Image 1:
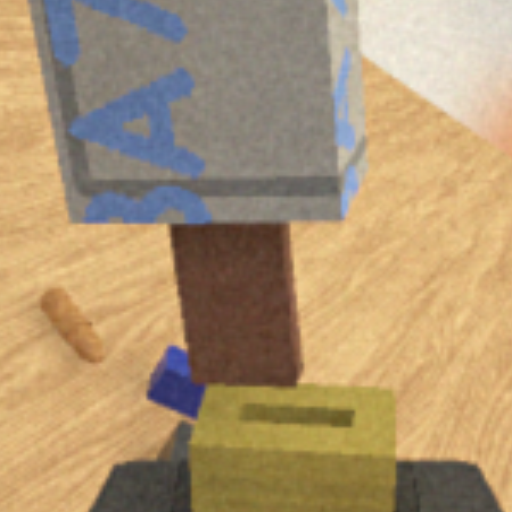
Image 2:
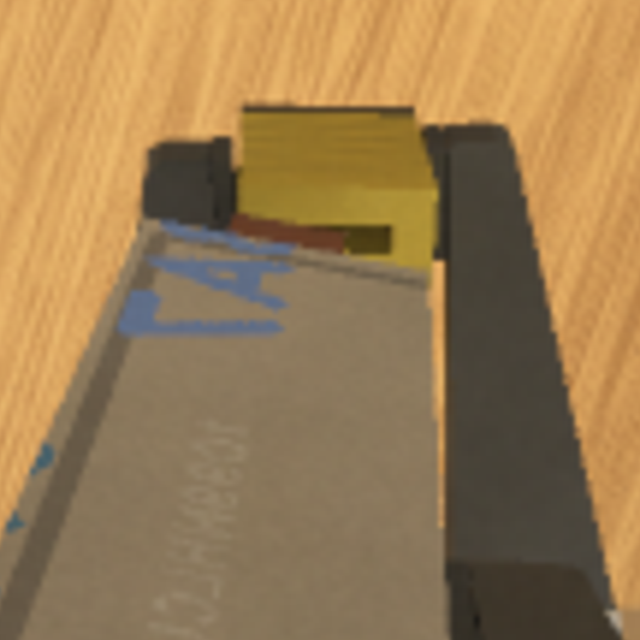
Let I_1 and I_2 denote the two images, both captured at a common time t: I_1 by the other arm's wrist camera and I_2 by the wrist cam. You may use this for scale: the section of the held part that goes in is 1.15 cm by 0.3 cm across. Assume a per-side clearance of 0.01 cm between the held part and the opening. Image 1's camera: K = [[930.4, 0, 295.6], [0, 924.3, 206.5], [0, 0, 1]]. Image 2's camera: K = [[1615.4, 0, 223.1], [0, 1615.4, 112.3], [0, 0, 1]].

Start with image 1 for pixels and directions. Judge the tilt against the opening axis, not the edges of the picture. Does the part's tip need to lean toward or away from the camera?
It needs to lean away from the camera.
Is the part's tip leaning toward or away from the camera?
It's leaning toward the camera.
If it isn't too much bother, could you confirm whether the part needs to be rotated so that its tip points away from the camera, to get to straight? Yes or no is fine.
Yes
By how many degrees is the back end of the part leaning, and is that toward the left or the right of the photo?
6°, toward the left.
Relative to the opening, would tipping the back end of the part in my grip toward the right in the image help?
Yes
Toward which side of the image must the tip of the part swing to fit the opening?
Left
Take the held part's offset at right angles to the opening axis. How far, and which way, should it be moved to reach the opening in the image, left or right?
5 mm right
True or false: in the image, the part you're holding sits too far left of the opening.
True
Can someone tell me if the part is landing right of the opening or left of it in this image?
It's landing left of it.
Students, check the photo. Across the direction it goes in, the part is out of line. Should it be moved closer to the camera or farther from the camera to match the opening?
Closer
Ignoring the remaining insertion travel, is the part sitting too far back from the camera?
Yes.
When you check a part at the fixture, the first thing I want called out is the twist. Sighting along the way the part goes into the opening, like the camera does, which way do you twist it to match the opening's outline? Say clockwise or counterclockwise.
counterclockwise
